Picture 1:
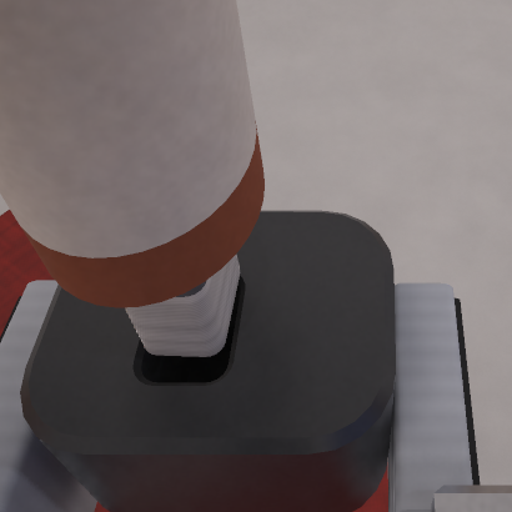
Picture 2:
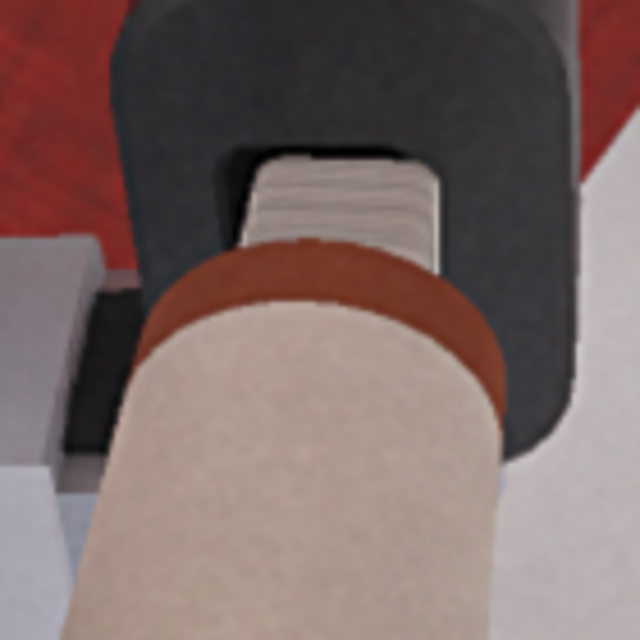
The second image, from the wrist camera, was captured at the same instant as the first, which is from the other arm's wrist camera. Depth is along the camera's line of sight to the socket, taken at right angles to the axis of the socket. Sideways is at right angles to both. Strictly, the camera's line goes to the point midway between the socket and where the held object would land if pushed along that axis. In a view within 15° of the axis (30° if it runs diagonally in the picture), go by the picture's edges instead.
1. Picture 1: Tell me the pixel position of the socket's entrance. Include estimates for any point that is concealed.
(191, 323)
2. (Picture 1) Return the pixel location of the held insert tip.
(195, 307)
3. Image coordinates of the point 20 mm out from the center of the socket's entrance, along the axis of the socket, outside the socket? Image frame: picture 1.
(142, 190)
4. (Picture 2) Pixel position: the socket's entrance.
(321, 213)
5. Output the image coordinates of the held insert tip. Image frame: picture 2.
(350, 215)
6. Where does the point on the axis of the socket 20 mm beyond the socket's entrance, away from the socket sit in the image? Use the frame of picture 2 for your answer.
(285, 407)
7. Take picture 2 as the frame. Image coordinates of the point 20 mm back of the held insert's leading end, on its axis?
(317, 408)
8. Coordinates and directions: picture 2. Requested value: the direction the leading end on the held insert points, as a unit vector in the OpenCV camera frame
[0.01, -0.69, 0.73]
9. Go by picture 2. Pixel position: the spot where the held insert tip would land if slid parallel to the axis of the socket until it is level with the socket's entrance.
(350, 213)
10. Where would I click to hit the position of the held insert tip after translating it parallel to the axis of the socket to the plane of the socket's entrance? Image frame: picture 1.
(195, 308)
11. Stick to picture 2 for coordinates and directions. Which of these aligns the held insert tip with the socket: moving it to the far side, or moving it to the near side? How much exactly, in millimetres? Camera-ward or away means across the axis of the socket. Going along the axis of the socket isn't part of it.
0.4 mm to the far side
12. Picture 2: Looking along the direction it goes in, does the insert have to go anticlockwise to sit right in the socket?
Yes
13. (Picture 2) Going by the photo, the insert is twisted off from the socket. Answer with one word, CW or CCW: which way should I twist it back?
CCW
